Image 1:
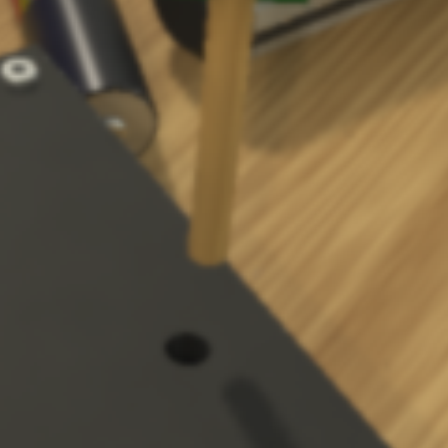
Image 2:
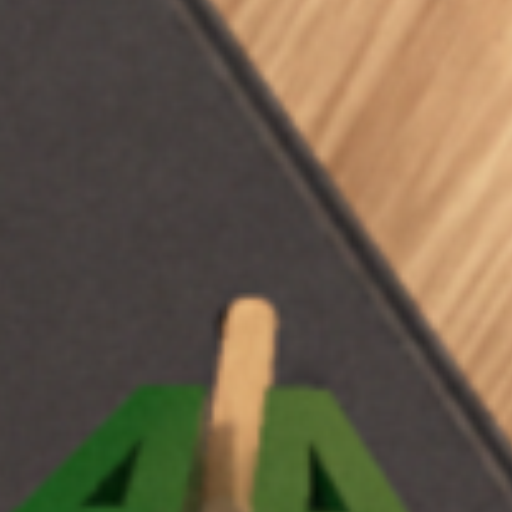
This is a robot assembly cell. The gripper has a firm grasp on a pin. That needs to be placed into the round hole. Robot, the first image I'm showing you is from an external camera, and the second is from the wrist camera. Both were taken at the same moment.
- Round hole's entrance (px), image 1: [187, 349]
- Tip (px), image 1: [208, 251]
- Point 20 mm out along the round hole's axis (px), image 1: [200, 208]
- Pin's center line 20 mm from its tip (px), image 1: [222, 99]
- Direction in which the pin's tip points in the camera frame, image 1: [0.03, 0.71, 0.70]
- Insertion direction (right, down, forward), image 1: [0.03, 0.71, 0.70]
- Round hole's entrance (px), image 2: [242, 327]
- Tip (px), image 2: [251, 320]
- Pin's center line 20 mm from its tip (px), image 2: [241, 399]
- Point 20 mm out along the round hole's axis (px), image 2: [232, 401]
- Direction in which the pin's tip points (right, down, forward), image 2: [-0.04, -0.32, 0.95]
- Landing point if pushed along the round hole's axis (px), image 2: [255, 285]
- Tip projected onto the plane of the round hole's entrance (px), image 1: [201, 323]
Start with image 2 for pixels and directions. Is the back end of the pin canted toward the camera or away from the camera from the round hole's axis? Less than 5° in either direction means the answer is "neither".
neither
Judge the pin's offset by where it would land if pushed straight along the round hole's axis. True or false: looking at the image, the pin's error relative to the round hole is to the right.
True
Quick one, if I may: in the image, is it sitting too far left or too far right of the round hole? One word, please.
right
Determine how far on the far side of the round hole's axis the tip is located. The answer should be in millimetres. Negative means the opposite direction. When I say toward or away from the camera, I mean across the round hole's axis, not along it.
-4.1
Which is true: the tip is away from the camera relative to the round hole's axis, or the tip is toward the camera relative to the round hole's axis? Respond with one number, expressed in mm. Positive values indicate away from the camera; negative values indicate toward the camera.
-4.1
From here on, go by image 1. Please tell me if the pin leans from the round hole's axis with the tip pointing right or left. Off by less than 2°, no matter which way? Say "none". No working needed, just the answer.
none
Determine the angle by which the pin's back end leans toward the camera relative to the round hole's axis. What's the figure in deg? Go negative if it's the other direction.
0
